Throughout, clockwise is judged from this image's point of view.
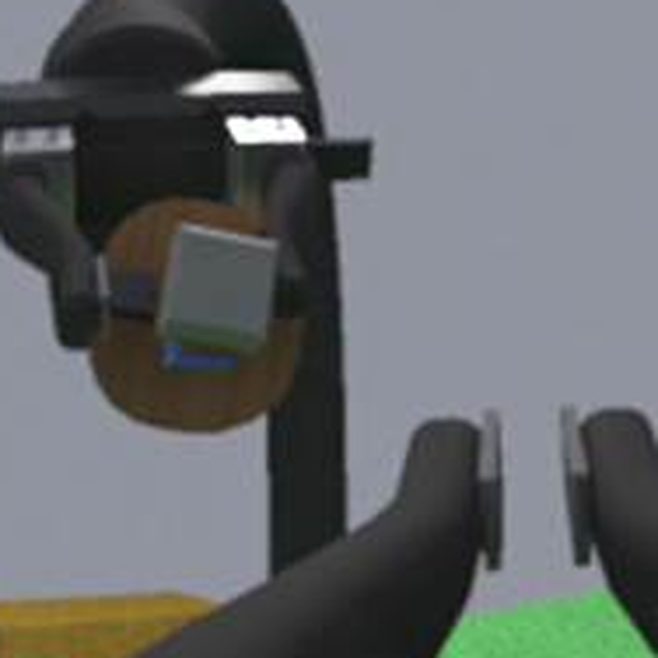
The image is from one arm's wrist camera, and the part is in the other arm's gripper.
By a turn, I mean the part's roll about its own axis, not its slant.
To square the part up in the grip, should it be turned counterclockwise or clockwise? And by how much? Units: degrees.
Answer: Counterclockwise, 14.6 deg

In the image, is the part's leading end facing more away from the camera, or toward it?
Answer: Toward
